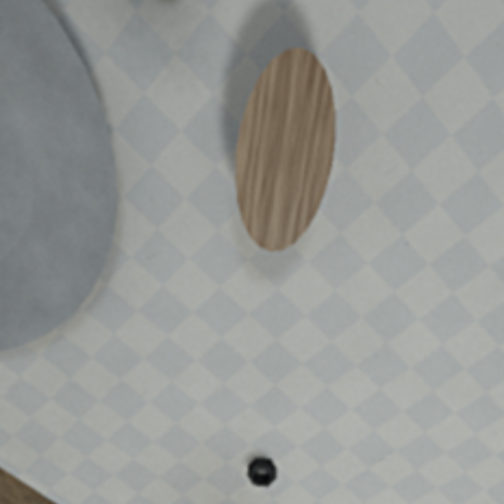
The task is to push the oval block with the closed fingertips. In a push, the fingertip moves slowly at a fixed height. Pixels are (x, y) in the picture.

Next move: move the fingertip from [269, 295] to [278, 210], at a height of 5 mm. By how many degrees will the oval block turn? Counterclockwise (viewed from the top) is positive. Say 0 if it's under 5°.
0
